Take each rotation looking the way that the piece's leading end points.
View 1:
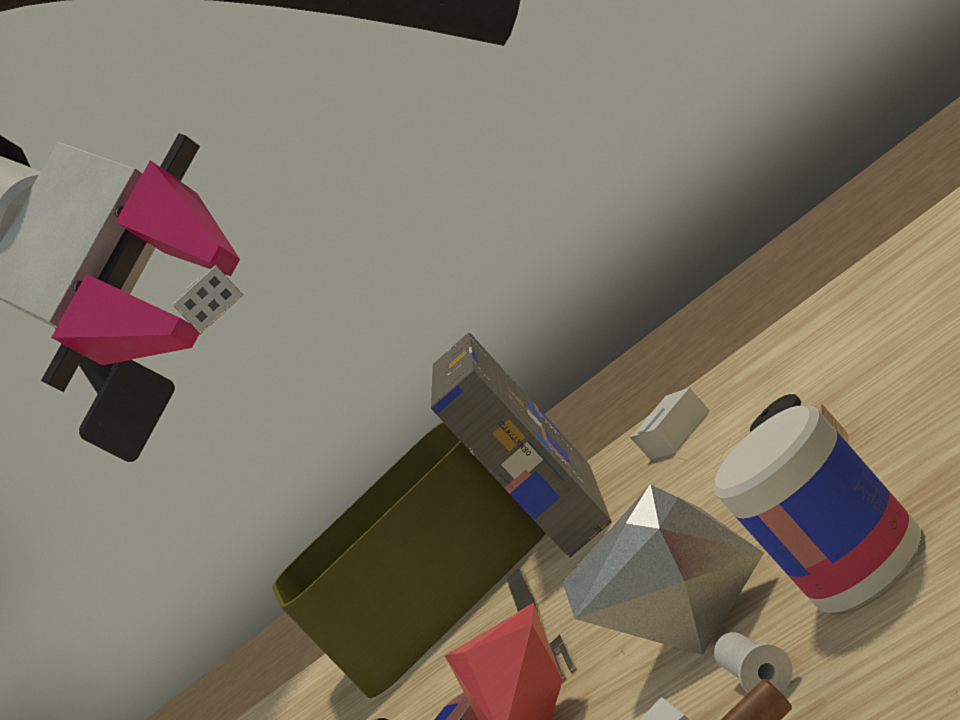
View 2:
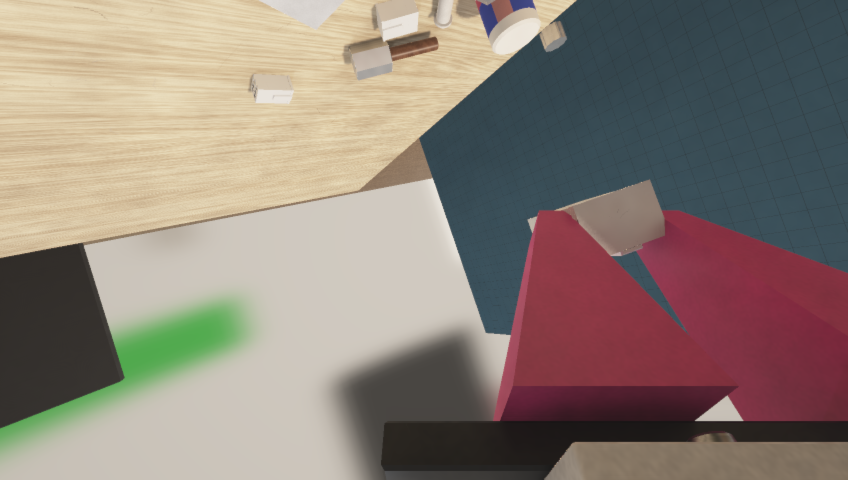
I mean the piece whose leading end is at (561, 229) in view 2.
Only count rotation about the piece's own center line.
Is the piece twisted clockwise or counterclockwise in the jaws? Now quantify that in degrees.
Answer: Counterclockwise, 18.9°

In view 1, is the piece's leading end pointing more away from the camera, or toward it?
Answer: Toward

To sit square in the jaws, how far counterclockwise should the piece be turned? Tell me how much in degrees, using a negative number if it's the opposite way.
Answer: -18.9
